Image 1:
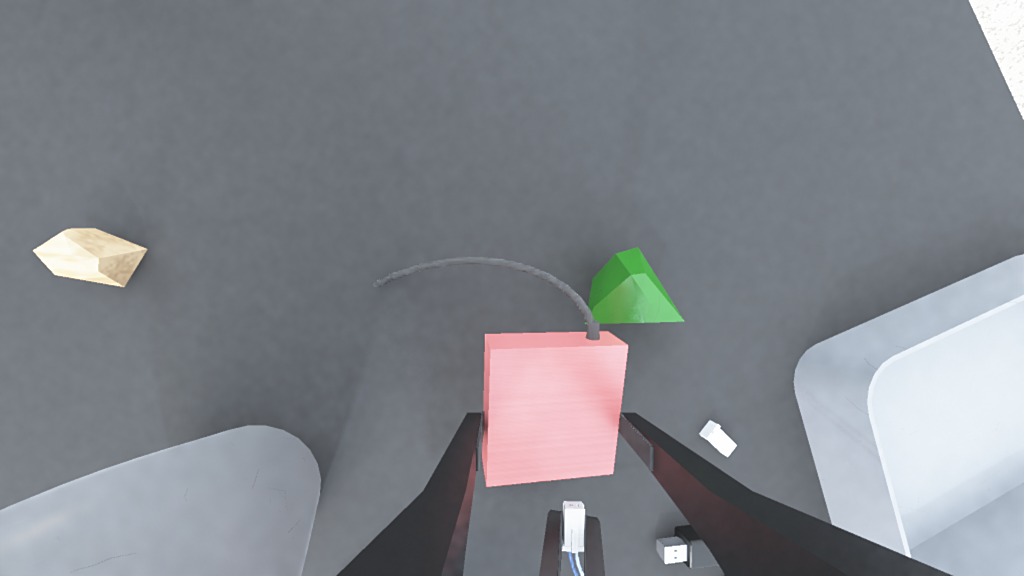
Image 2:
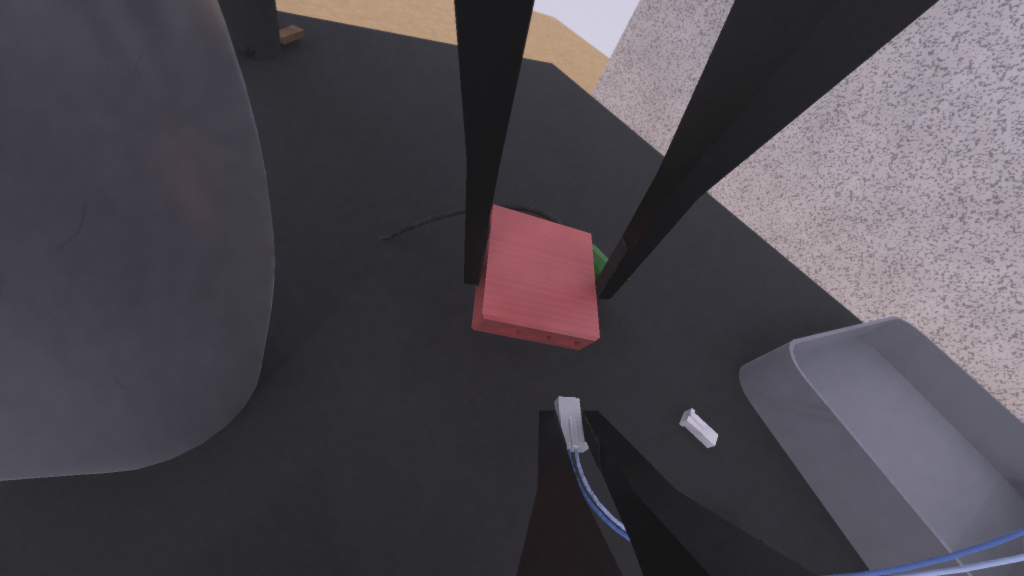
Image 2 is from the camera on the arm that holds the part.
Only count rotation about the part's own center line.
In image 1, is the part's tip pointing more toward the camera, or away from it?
Toward
